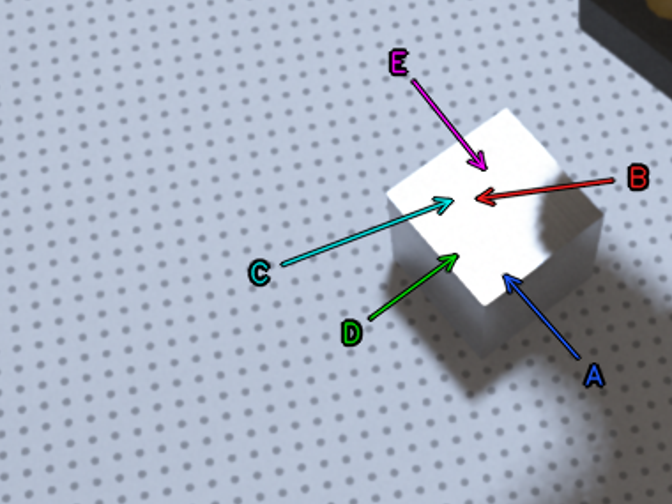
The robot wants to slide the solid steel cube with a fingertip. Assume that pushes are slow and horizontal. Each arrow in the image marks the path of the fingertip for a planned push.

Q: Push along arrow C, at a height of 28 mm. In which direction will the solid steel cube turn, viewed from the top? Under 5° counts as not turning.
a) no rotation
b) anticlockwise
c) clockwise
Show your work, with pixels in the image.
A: The push goes from (282, 264) to (450, 200).
In the image, it goes mostly right.
The center of mass is at (493, 237).
The push's line passes above the center of mass.
Pushing right, above the center of mass, turns it clockwise.
Answer: c
